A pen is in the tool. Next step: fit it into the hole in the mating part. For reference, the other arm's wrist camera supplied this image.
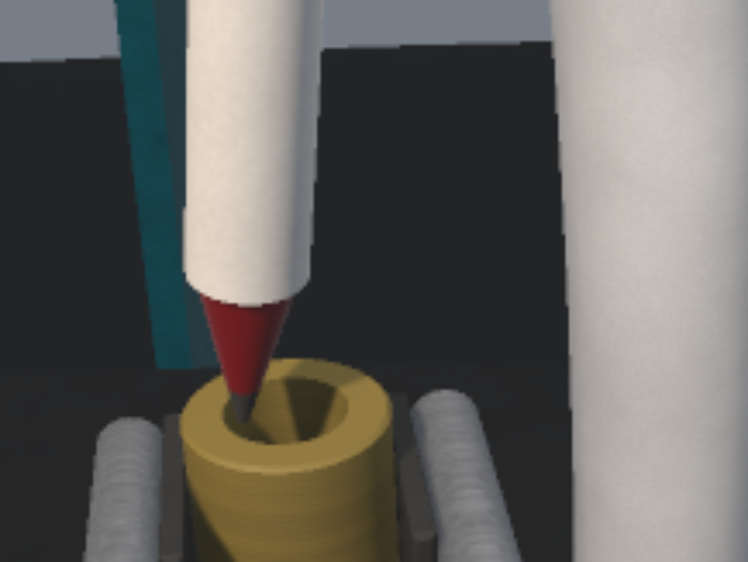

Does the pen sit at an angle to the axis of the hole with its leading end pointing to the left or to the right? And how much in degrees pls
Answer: Left, 6 deg
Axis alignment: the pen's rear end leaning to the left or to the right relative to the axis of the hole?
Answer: Right
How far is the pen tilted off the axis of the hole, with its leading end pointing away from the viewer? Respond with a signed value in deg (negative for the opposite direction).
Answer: 5
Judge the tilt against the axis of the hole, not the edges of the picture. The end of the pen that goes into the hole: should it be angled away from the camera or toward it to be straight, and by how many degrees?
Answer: Toward the camera, 5°
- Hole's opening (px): [285, 410]
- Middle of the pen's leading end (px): [243, 419]
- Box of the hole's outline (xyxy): [222, 377, 348, 444]
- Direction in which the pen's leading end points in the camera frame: [-0.05, 0.85, 0.52]
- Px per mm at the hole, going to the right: 11.8
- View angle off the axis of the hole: 58 deg
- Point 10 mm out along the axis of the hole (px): [276, 306]
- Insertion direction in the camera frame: [0.07, 0.89, 0.45]
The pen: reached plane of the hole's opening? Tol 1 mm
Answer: Yes
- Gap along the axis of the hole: 0 mm
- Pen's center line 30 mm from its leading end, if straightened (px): [209, 85]
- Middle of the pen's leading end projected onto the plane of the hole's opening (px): [243, 421]
